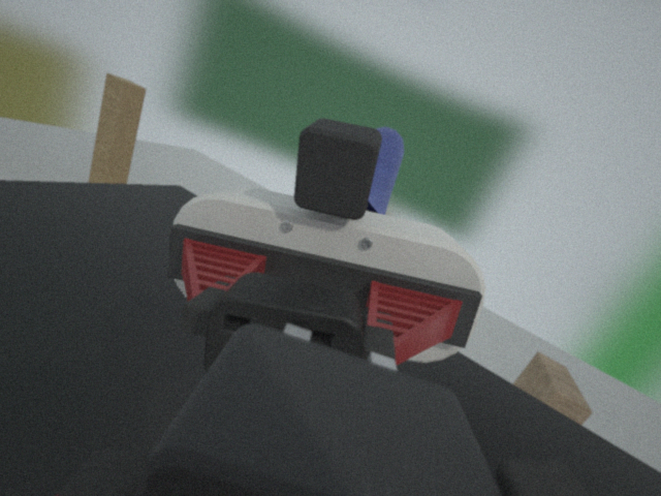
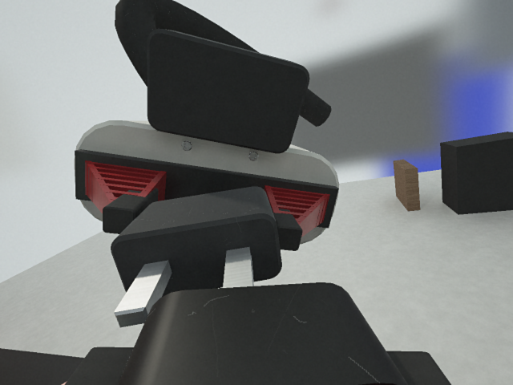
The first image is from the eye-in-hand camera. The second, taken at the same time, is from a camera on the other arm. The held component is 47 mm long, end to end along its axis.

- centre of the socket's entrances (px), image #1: (278, 332)
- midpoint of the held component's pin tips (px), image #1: (338, 347)
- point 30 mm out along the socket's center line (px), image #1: (241, 426)
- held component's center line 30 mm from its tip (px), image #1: (332, 450)
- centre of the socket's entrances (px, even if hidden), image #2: (264, 314)
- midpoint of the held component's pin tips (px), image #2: (185, 309)
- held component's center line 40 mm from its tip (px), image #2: (209, 226)
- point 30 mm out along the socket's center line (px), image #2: (253, 242)
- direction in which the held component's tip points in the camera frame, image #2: [0.08, 0.29, -0.95]
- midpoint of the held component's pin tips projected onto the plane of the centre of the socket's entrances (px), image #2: (183, 318)
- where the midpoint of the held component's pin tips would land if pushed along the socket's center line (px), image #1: (338, 342)
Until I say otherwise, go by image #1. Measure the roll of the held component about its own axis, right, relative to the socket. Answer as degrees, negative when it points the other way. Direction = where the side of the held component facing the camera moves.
+9
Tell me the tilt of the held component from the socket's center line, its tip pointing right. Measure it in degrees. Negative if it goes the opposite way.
+1
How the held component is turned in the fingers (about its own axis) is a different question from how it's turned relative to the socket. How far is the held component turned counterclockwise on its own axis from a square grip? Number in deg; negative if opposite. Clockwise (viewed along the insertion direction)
-18
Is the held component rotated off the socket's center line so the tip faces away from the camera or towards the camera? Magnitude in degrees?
away, 1°
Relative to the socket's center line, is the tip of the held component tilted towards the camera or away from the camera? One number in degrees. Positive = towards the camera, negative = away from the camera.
-1
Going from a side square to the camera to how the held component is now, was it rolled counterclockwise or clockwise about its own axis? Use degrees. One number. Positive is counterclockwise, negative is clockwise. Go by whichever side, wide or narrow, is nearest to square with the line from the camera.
-16
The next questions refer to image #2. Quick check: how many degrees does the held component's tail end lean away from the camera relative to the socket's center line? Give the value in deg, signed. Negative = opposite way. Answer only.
-1
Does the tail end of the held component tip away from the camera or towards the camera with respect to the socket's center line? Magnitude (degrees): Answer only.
towards, 1°
